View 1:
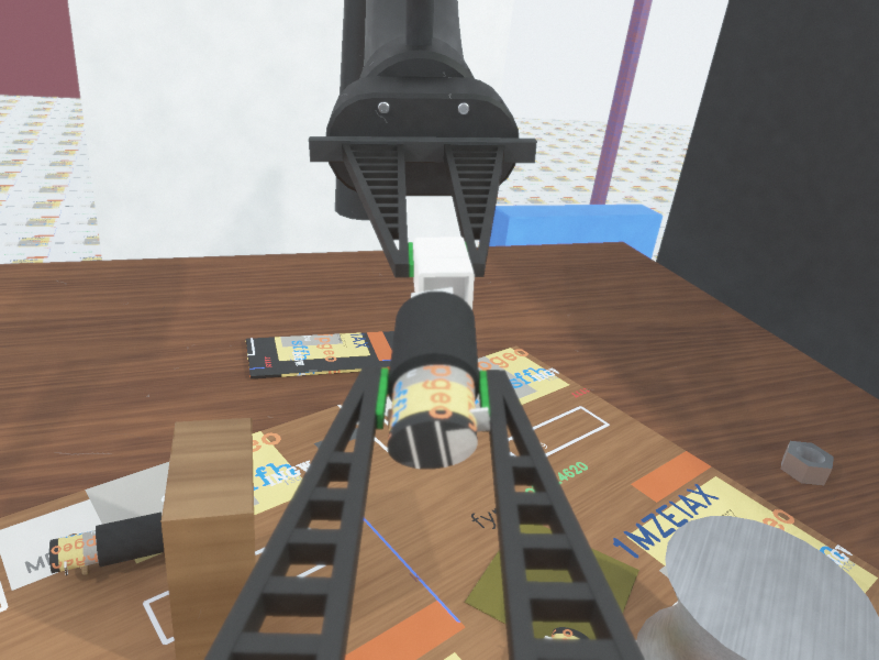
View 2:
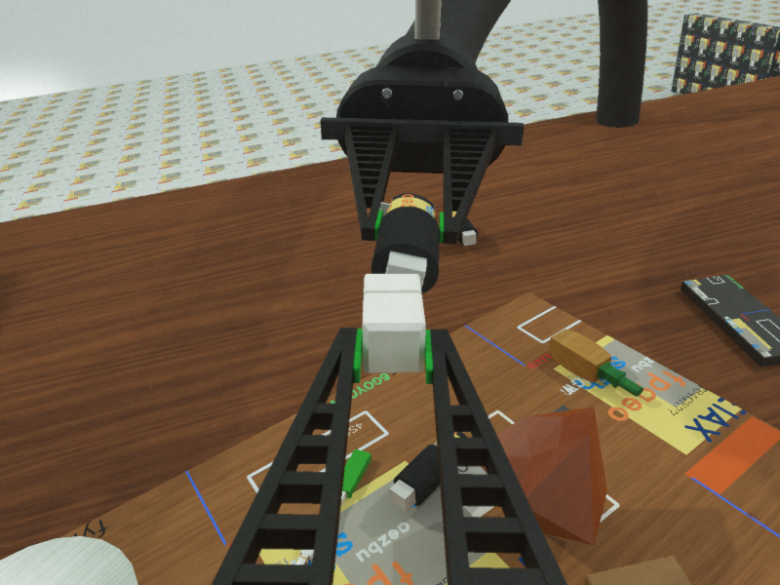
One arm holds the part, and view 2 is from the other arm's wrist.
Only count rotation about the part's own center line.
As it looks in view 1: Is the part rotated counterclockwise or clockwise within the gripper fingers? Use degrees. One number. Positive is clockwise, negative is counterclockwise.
-10
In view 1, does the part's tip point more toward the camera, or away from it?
away
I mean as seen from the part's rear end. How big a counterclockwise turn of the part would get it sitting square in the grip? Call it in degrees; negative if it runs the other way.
-10
